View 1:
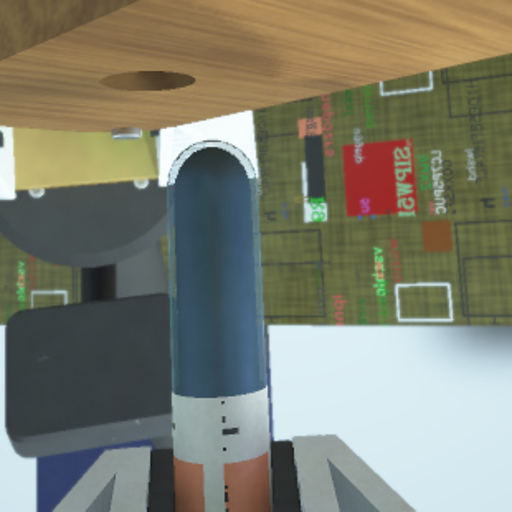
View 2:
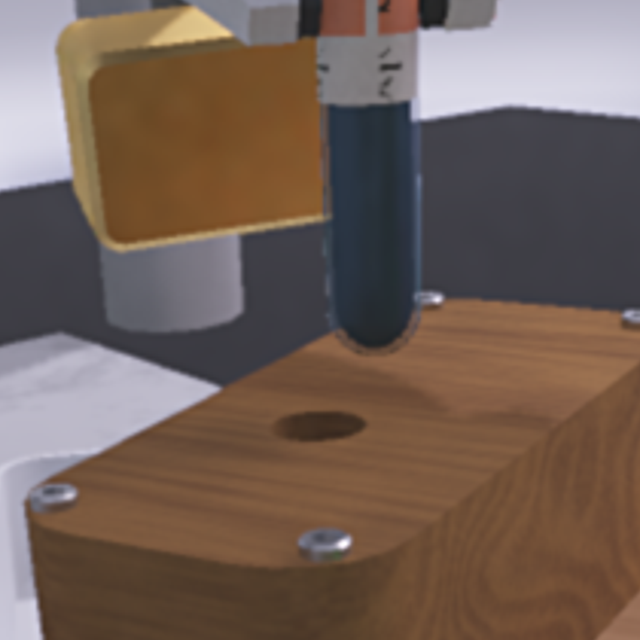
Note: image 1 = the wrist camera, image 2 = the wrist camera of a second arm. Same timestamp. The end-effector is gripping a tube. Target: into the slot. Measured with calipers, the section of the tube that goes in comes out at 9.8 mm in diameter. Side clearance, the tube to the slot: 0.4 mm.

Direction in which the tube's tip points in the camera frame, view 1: [-0.05, -0.99, 0.16]
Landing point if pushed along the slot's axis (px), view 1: [208, 78]
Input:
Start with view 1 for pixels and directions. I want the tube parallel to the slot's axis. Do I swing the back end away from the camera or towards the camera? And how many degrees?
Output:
0°
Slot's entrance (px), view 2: [317, 425]
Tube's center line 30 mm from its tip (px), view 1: [221, 429]
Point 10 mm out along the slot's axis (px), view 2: [314, 333]
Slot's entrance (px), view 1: [148, 81]
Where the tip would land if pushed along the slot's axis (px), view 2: [377, 417]
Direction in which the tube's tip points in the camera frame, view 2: [0.05, 0.90, 0.44]
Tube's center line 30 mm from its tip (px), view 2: [367, 53]
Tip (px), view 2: [375, 354]
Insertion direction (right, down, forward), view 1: [-0.05, -0.99, 0.16]
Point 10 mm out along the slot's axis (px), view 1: [150, 171]
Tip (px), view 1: [210, 140]
